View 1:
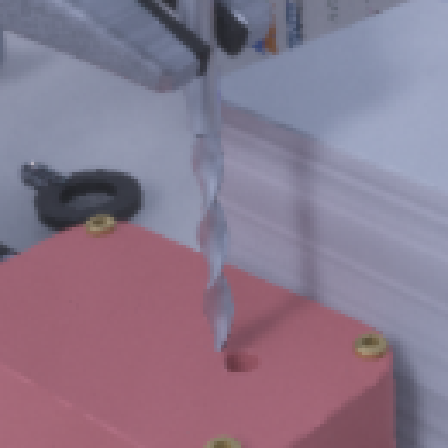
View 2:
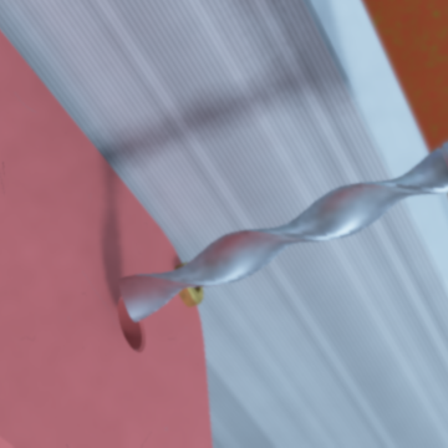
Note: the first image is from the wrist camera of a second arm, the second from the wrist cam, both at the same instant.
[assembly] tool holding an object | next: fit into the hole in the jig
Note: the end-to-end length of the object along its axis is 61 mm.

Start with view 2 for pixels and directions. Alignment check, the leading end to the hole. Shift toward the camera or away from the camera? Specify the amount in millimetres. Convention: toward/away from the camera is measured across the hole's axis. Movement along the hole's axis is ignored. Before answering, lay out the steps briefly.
View 2: leading end at [127, 300], hole at [131, 323]
View 1: leading end at [220, 343], hole at [241, 360]
Let g be the gap along the axis, d the offset away from view 2's camera, and s the offset downward in view 2
s ≈ -2.3 mm
In view 2 it looks 0.3 mm out along the axis: 0.92 g + 0.38 d = 0.3
In view 1 it looks -2.8 mm across the axis (right is positive): 0.99 d - 0.16 s = -2.8
Solving: g = 1.6 mm, d = -3.2 mm
=> Away, 3.2 mm
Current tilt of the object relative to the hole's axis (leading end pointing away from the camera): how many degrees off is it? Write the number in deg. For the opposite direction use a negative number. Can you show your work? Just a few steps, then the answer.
If it were straight, the object would be seen about 68° from end-on
It's seen about 70° from end-on
Its tail end leans 70 - 68 = 2° away from the camera, so its leading end points toward the camera
=> -2
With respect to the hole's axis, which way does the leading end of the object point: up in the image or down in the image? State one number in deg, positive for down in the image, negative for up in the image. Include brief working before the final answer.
Leading end at [127, 300]
30 mm back along its center line: [411, 183]
If it were straight, that would be at [417, 200]
The difference has a component of 18.3 px up in the image
At about 11.0 px/mm, that's 18.3 / 11.0 = 1.7 mm
Its tail end leans asin(1.7 / 30) = 3° that way, so its leading end points down in the image
=> 3
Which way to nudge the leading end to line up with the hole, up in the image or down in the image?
Down
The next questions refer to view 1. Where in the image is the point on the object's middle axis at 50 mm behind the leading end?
[196, 9]
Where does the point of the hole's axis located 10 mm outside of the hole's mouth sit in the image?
[235, 304]
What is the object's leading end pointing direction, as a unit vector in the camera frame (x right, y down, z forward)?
[0.01, 0.84, 0.54]
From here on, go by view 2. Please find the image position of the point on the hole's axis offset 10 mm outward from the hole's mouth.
[220, 294]
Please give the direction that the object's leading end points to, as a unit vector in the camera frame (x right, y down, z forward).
[-0.89, 0.39, 0.23]
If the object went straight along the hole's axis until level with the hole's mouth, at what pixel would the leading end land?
[112, 305]
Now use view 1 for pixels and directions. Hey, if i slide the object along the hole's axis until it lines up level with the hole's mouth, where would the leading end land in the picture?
[221, 352]
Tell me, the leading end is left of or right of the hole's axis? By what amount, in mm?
Left, 2.8 mm
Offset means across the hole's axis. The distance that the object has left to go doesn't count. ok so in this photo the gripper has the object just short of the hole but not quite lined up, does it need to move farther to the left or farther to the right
farther to the right
